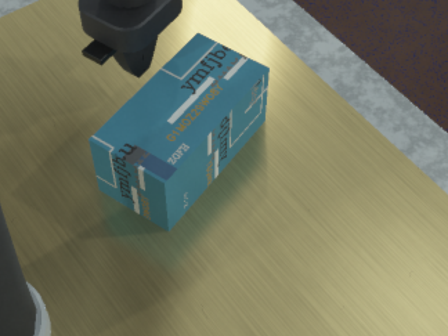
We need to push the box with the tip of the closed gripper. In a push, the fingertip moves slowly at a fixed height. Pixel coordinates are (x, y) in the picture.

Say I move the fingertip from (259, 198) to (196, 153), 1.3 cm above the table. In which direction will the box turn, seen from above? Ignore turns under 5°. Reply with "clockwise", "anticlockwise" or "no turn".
no turn

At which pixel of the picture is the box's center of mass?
(183, 129)

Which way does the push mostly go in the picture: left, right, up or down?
left
